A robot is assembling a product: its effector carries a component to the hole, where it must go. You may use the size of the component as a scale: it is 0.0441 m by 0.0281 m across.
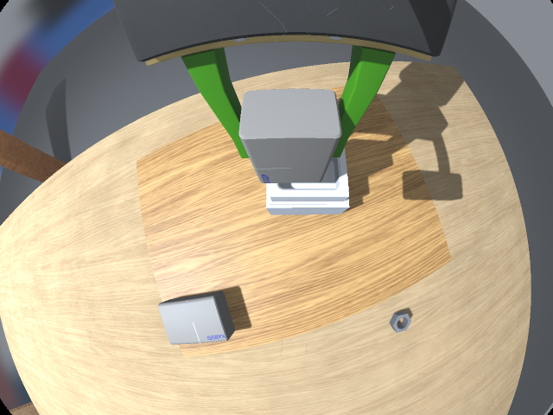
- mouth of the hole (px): [309, 169]
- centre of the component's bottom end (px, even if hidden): [290, 164]
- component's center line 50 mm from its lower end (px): [290, 126]
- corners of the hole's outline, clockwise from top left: [279, 151], [337, 152], [340, 188], [278, 188]
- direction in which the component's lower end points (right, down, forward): [0.05, 0.20, 0.98]
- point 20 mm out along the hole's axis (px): [311, 158]
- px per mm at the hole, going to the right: 1.3
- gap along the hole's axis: 8.3 mm
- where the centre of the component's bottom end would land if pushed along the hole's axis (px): [290, 168]
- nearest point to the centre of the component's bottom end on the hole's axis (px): [310, 165]
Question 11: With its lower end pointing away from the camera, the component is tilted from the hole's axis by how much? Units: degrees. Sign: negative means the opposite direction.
0
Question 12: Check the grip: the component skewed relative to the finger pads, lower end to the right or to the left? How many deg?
0°
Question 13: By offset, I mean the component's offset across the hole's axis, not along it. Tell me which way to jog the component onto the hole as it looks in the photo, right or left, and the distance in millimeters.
Right, 13.8 millimeters
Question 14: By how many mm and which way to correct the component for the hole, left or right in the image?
13.8 mm right
